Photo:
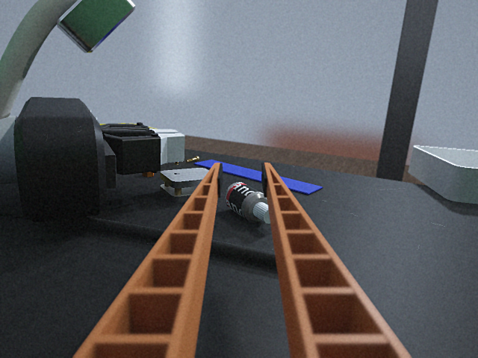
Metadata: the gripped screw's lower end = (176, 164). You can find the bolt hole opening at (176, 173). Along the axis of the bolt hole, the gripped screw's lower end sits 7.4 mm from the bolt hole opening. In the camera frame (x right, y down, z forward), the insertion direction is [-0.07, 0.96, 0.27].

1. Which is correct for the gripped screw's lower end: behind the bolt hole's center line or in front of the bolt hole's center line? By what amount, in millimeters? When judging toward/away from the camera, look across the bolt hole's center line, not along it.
Unclear from this view: probably between 4.0 mm in front and 8.0 mm behind. I'd look again from closer, or from another side.
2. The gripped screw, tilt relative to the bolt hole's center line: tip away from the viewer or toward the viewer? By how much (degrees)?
Unclear from this view: somewhere between 51° toward and 12° away. I'd look again from closer, or from another side.
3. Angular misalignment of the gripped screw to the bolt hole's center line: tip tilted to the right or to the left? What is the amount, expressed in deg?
Can't tell exactly from this view: somewhere between 25° left and 38° right. I'd look again from closer, or from another side.
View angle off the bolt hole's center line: 75°
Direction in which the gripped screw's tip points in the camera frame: [-0.04, 0.98, 0.21]
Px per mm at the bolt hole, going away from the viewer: 0.3
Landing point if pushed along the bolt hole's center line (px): (176, 173)
